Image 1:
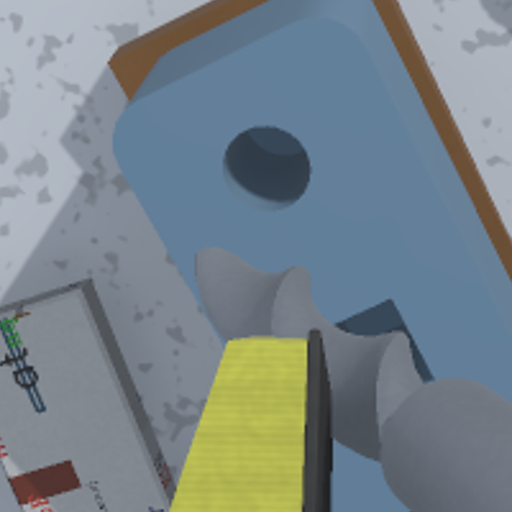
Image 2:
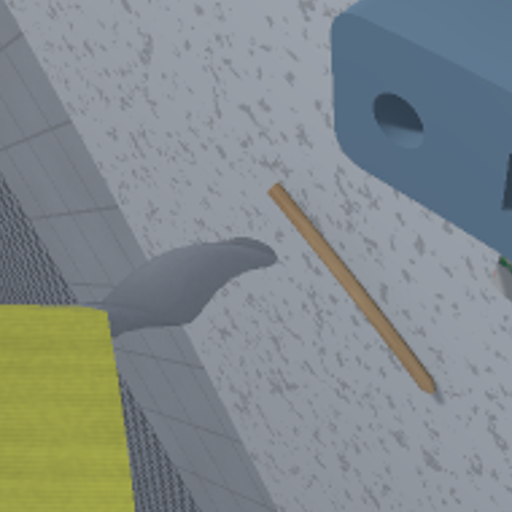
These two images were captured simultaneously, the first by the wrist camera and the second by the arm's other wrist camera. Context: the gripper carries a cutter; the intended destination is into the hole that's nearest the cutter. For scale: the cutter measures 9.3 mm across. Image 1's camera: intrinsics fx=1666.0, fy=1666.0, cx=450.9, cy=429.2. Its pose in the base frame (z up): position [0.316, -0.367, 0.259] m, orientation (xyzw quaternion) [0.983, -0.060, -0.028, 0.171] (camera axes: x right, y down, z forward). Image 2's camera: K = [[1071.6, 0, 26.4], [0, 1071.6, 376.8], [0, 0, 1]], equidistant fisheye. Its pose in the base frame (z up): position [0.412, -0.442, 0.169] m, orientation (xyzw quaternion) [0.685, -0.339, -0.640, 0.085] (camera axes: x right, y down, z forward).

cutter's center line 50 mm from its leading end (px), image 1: (446, 445)
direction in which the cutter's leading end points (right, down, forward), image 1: [-0.39, -0.29, 0.88]
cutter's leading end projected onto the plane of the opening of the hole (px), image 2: (402, 125)
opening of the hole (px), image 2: (398, 121)
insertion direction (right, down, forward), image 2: [0.76, -0.61, 0.23]
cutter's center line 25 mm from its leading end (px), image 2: (118, 316)
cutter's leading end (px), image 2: (249, 252)
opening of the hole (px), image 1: (266, 169)
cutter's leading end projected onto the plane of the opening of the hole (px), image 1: (267, 177)
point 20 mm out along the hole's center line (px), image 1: (248, 226)

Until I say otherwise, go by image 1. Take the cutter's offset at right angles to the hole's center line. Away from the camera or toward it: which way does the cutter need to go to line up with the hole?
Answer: toward

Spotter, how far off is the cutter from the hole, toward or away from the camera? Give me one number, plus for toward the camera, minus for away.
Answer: -0.8 mm
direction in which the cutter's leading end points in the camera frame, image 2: [0.75, -0.37, 0.55]
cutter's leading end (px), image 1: (235, 282)

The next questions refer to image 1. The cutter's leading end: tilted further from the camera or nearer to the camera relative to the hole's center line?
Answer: further

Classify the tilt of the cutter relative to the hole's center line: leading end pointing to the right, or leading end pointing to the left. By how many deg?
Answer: left, 18.6 degrees

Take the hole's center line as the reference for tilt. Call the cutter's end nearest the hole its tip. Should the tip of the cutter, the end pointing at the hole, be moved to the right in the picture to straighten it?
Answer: Yes

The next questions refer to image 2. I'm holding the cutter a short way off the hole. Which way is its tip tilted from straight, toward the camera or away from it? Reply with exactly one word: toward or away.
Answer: away
